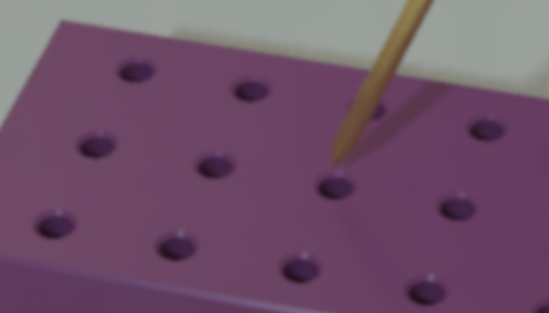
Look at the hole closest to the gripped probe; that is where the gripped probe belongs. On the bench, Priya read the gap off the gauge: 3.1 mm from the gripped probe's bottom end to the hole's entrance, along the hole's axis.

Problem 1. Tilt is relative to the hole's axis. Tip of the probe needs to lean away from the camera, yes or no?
No
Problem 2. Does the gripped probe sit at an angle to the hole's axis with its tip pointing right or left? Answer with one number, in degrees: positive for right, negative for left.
-22
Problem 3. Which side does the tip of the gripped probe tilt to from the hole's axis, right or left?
left
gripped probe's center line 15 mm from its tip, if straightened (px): (330, 80)
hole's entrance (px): (335, 185)
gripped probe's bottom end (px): (332, 166)
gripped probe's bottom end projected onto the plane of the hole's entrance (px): (332, 183)
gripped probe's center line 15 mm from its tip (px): (372, 90)
